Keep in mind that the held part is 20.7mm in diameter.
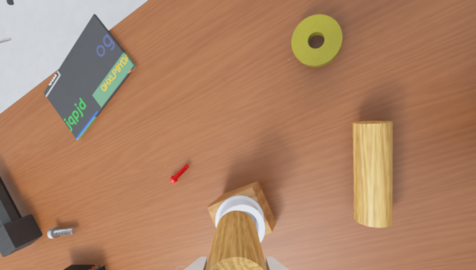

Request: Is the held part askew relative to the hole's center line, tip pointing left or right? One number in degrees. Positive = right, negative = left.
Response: +3

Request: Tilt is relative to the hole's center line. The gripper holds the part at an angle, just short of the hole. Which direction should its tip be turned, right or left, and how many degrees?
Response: Left, 3 degrees

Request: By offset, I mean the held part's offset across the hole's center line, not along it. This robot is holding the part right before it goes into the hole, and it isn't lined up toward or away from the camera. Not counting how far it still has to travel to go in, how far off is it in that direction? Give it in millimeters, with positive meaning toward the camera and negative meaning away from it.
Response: +7 mm

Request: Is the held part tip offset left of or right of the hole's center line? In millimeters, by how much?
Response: 3 mm left

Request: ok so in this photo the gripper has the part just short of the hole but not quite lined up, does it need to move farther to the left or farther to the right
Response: farther to the right
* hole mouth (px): (241, 228)
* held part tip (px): (236, 230)
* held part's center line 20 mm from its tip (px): (236, 244)
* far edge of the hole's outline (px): (245, 246)
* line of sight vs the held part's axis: 17°
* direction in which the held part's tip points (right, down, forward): [-0.01, 0.05, 1.00]
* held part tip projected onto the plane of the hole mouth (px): (234, 218)
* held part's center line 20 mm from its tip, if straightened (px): (238, 244)
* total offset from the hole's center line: 8 mm
